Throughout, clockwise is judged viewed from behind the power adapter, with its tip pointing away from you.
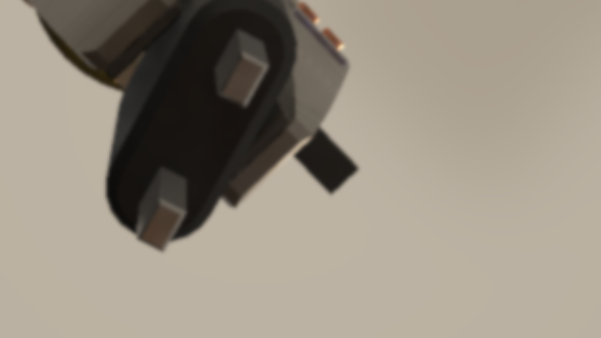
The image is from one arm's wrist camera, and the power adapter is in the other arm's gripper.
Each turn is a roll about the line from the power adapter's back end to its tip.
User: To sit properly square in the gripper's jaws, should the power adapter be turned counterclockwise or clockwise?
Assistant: Counterclockwise

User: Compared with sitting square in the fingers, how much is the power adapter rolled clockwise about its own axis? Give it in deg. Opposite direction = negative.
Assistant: +18
